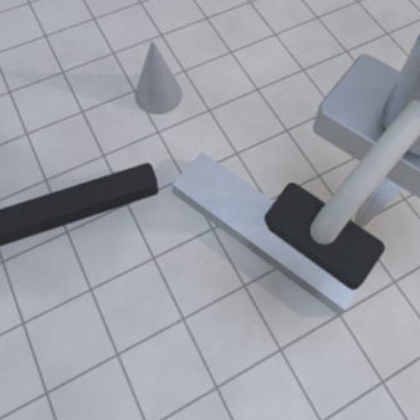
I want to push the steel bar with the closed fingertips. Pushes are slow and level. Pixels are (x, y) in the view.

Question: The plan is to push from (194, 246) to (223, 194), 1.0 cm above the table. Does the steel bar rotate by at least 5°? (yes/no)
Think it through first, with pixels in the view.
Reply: In the view, it goes mostly up.
The center of mass is at (266, 228).
The push's line passes left of the center of mass.
Pushing up, left of the center of mass, turns it clockwise.
Answer: yes
